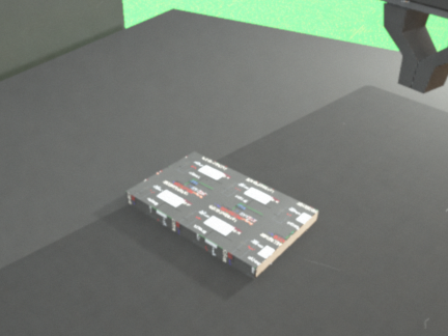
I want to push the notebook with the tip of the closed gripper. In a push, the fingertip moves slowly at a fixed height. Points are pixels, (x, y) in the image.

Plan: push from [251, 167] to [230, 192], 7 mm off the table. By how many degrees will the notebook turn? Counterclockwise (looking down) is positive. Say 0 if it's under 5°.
0
